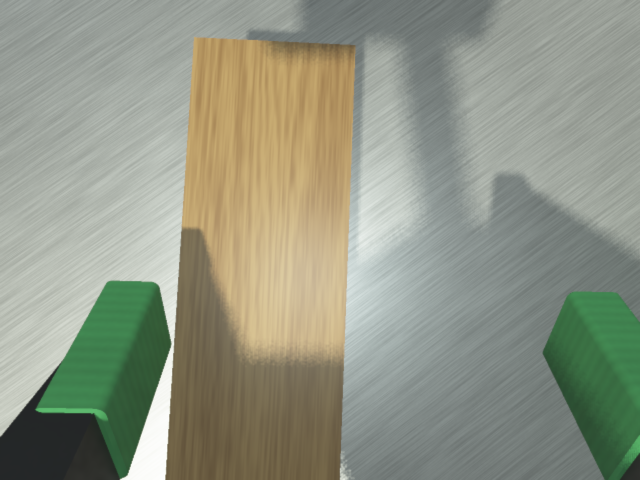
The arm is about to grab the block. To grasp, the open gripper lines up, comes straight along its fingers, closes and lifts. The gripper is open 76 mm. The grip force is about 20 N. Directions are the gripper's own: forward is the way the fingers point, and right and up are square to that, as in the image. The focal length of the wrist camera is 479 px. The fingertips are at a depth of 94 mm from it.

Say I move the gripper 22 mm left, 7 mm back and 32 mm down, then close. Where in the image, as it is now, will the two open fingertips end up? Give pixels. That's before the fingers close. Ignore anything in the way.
(78, 442) and (422, 448)

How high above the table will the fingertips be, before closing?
53 mm

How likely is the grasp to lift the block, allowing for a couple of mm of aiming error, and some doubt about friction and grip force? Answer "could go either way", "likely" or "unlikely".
could go either way

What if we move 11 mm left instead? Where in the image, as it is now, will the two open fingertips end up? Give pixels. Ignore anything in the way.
(109, 314) and (497, 322)
